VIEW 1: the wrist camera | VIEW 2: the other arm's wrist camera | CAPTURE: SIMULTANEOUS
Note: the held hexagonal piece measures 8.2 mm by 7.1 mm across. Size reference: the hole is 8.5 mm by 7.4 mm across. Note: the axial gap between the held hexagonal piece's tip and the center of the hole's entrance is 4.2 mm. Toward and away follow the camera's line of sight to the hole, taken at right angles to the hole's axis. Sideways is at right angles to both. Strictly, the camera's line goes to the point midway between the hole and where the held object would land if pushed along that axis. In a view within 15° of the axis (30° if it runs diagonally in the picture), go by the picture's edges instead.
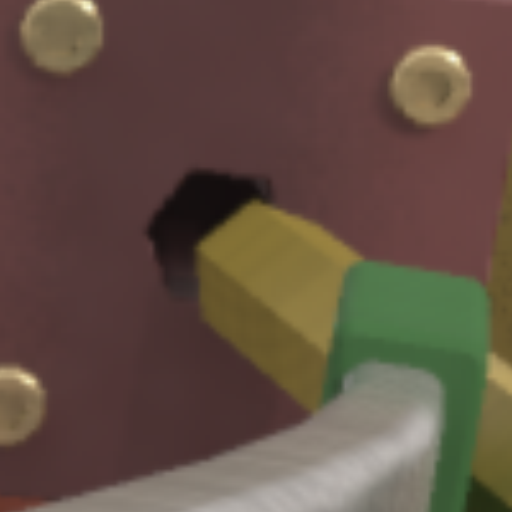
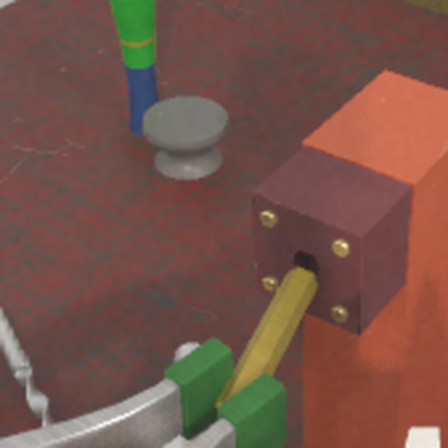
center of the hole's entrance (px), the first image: (219, 239)
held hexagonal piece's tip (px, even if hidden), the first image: (256, 268)
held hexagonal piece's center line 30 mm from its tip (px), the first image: (463, 434)
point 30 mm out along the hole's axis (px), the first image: (282, 372)
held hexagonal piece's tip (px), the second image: (303, 278)
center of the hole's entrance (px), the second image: (306, 265)
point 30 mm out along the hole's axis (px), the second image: (236, 335)
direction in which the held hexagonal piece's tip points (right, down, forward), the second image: [0.32, -0.63, 0.71]
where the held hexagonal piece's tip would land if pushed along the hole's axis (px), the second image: (312, 269)
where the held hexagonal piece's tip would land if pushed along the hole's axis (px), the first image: (248, 252)

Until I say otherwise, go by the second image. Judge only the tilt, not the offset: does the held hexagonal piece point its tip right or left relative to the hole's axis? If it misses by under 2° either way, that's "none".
left

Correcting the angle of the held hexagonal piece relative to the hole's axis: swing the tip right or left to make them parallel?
right

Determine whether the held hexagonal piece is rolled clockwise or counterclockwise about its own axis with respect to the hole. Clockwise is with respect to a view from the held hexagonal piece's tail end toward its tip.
clockwise
